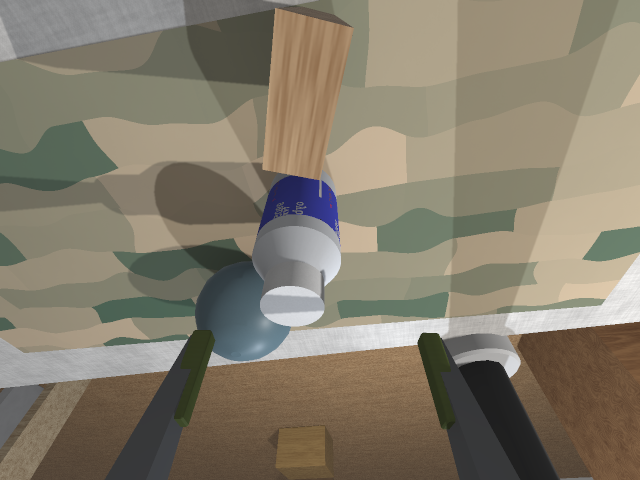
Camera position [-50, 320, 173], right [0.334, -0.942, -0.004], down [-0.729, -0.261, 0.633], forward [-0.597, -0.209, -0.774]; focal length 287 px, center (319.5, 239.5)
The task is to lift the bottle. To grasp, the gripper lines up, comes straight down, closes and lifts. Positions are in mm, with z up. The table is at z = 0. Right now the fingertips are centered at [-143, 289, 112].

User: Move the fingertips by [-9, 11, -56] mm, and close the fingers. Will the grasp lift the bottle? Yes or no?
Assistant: Yes

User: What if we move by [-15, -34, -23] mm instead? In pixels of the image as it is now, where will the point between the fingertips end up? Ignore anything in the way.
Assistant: [370, 323]

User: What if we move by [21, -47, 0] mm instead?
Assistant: [454, 330]
